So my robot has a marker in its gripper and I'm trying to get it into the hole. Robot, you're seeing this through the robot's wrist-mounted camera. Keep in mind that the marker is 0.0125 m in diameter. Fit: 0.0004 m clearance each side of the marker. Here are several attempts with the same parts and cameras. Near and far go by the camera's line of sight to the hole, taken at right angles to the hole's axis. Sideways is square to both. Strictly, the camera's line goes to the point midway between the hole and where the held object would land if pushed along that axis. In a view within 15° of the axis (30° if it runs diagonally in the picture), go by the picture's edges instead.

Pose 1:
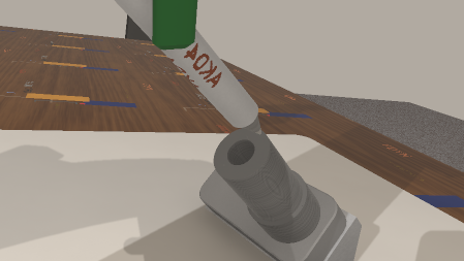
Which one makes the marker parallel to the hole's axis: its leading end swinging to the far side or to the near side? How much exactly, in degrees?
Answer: Near side, 8°
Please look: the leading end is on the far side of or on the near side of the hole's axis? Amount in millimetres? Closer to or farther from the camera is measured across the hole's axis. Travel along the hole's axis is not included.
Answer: Near side, 8.1 mm
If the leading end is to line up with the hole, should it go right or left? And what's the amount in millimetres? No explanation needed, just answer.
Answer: Left, 11.5 mm
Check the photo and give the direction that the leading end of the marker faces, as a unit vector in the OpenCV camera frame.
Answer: [0.54, 0.54, 0.65]

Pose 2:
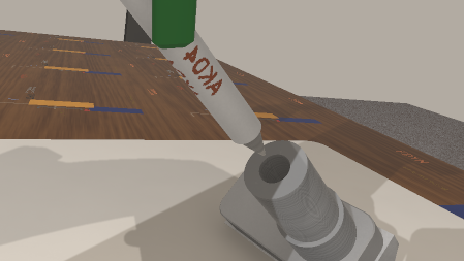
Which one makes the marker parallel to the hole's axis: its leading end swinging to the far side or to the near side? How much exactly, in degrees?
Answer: 0°
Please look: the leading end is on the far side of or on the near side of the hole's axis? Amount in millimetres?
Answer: 0.0 mm
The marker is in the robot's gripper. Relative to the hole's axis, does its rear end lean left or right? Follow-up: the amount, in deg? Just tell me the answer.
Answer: 0°
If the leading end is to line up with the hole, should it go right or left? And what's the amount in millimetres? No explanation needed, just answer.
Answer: 0.0 mm
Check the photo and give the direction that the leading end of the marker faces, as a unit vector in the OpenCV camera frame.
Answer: [0.53, 0.65, 0.54]

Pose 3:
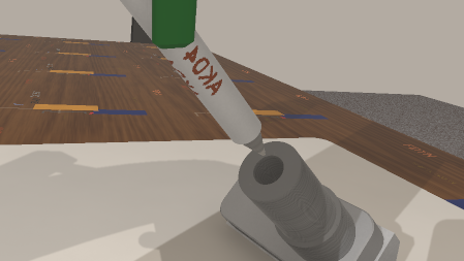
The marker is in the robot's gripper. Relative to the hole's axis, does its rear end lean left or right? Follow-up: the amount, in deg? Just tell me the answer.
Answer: Right, 2°
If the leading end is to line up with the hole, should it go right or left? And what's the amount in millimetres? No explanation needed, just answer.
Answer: Left, 2.6 mm
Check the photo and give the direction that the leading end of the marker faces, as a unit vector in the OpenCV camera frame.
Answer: [0.53, 0.65, 0.54]

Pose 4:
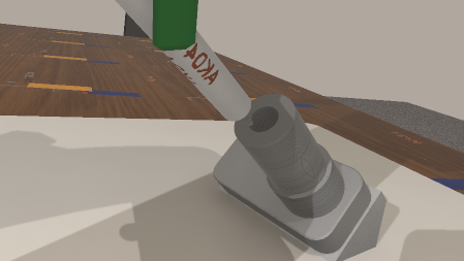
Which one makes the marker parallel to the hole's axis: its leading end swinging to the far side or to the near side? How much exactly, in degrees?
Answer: Near side, 13°
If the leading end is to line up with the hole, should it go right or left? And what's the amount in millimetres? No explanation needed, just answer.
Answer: Right, 5.5 mm
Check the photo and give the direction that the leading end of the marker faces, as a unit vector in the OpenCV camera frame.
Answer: [0.50, 0.50, 0.71]

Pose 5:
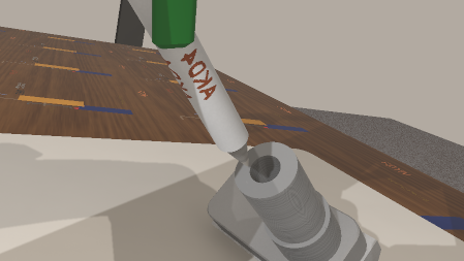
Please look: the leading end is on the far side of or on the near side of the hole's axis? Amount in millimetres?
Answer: Near side, 2.7 mm
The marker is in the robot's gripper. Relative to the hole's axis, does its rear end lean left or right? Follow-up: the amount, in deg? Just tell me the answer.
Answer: Right, 3°
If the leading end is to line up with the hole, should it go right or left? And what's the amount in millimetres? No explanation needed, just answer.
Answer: Right, 5.1 mm
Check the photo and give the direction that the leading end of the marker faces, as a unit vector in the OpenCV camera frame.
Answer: [0.44, 0.71, 0.55]

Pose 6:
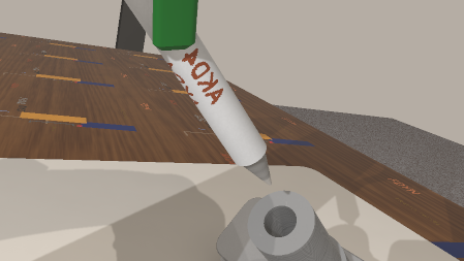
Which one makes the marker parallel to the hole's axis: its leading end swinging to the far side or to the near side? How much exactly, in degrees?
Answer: Far side, 11°
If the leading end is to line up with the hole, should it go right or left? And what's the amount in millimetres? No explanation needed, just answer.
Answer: Left, 5.0 mm
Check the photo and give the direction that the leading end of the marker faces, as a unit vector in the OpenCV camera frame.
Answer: [0.52, 0.76, 0.38]

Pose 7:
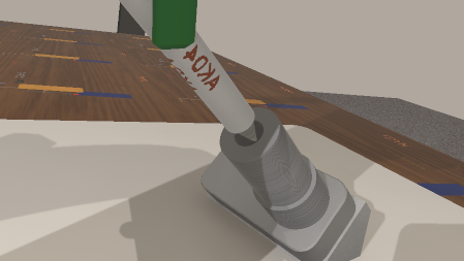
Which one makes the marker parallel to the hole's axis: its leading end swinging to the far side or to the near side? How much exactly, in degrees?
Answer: Near side, 6°
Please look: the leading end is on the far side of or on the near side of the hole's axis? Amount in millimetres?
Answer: Near side, 5.6 mm
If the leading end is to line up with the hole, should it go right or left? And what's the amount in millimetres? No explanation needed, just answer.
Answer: Left, 0.5 mm
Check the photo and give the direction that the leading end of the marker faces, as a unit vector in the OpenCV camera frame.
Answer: [0.51, 0.58, 0.64]

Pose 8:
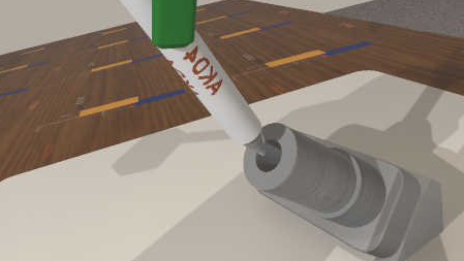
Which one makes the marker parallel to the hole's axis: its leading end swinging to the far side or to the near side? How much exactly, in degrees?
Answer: Near side, 8°
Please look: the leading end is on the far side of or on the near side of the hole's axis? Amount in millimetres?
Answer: Far side, 0.2 mm
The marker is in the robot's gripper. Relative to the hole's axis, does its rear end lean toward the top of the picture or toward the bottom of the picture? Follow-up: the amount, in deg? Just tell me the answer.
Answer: Up, 20°
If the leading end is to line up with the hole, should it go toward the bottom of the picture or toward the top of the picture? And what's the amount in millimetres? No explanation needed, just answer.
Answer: Up, 0.3 mm
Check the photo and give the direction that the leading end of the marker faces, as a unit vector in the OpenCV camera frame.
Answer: [0.53, 0.65, 0.54]
